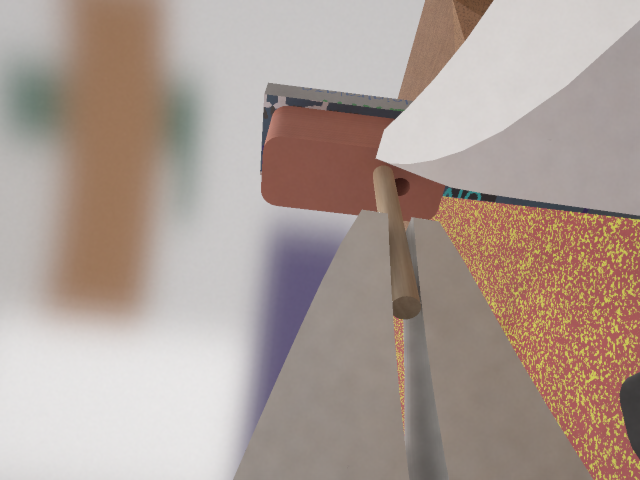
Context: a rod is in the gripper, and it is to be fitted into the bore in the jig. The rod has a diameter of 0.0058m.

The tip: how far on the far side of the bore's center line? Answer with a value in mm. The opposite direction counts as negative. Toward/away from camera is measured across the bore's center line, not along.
-5.1
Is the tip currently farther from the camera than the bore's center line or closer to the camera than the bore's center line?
Closer
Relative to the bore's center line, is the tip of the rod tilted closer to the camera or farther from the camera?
Farther
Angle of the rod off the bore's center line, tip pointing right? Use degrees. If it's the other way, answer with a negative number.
-1
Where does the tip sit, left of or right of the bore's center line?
Left
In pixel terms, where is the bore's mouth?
(399, 187)
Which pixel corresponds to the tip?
(383, 174)
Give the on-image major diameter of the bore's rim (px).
21 px
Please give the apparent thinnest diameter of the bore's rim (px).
18 px
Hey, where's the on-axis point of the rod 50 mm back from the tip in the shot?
(401, 285)
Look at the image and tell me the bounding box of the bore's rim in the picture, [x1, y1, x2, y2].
[389, 177, 410, 196]
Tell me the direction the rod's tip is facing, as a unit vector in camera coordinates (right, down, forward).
[0.03, -0.55, 0.83]
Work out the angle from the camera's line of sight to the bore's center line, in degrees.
31°
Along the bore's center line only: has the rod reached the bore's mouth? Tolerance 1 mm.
Yes
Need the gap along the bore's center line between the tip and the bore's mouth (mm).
0.3 mm
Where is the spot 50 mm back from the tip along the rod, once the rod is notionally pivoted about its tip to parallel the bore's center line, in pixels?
(399, 296)
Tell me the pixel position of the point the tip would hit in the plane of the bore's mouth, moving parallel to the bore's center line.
(382, 174)
